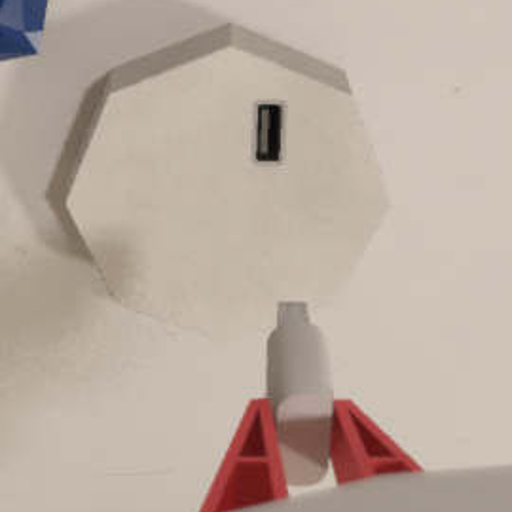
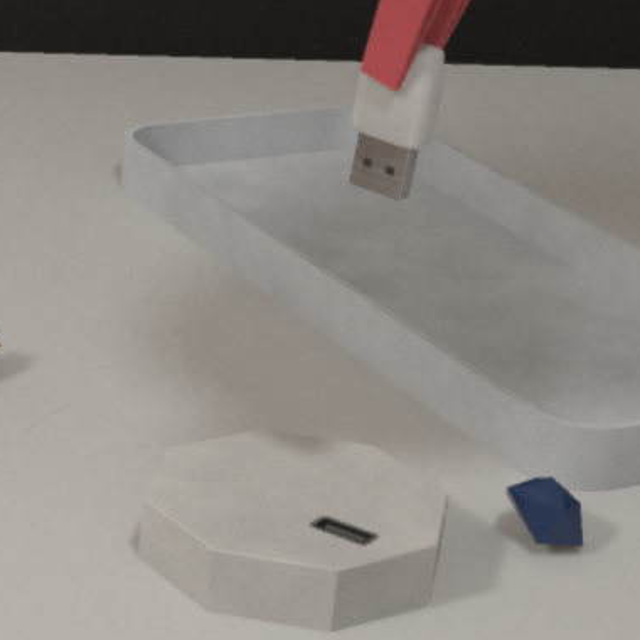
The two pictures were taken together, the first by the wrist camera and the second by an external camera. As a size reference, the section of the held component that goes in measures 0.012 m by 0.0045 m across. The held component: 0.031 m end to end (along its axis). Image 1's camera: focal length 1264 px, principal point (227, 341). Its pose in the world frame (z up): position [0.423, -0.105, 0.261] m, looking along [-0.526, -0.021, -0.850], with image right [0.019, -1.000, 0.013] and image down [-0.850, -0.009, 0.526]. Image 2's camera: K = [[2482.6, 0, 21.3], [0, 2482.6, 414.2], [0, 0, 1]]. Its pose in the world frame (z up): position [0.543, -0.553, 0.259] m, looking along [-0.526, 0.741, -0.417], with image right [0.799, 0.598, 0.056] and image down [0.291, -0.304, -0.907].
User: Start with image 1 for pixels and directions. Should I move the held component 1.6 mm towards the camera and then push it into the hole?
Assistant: Not yet. Swing the held component's rear end 5° away from the camera, pivoting on its tip. Then make that move, and push it straight in.
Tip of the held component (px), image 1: (290, 335)
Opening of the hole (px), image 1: (268, 133)
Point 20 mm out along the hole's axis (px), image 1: (273, 172)
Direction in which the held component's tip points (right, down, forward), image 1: [-0.01, -0.45, 0.89]
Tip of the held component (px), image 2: (378, 190)
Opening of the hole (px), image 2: (343, 530)
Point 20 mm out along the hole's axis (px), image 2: (354, 447)
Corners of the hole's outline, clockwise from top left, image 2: (313, 525), (324, 517), (374, 535), (363, 543)
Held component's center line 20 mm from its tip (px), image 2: (397, 98)
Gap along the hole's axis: 77.9 mm
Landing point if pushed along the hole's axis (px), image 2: (337, 528)
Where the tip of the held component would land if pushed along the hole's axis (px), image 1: (269, 140)
